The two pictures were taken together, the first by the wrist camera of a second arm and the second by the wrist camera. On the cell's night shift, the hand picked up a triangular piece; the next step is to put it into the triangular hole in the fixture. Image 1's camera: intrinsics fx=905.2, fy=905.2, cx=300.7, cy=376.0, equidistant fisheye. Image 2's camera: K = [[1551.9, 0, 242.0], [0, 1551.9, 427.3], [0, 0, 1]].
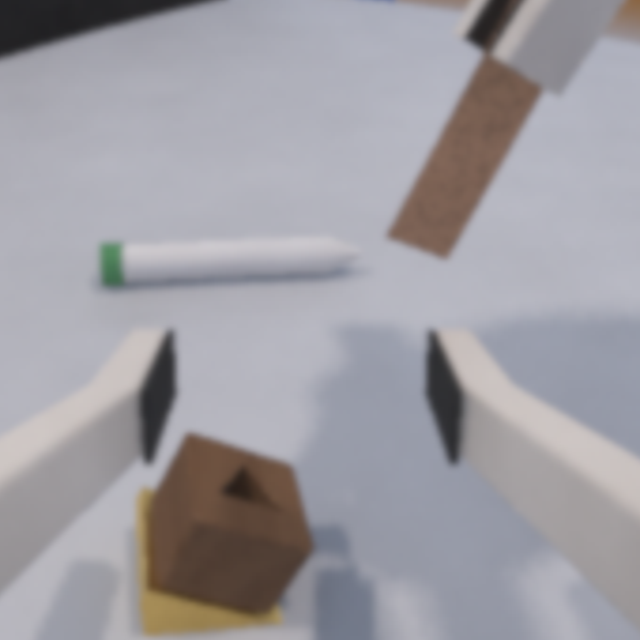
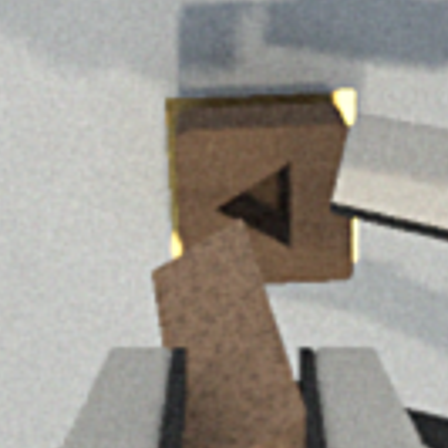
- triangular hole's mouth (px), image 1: (248,489)
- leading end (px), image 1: (412,239)
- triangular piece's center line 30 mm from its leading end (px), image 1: (485,106)
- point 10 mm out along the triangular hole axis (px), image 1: (270,453)
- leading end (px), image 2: (211,269)
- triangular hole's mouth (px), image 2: (265,207)
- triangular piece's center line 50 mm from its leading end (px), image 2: (254,440)
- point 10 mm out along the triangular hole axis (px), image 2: (268,221)
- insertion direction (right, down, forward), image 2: [-0.02, -0.37, 0.93]
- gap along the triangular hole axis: 61 mm
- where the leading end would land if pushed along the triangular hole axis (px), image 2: (210,171)
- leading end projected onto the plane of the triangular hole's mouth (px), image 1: (270,470)
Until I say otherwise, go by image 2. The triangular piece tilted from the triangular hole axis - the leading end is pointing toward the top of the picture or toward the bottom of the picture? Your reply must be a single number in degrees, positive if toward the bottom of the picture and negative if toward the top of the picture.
-5
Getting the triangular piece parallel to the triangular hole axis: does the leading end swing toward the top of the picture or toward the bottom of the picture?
down
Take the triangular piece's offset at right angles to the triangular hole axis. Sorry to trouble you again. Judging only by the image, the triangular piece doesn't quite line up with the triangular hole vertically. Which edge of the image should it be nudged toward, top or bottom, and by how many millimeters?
Bottom, 6 mm
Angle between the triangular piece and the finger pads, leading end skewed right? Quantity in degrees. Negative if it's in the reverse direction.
-6
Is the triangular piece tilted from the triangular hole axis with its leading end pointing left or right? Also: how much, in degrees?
left, 5°
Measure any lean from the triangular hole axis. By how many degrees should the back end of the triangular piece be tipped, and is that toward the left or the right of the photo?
5°, toward the left.
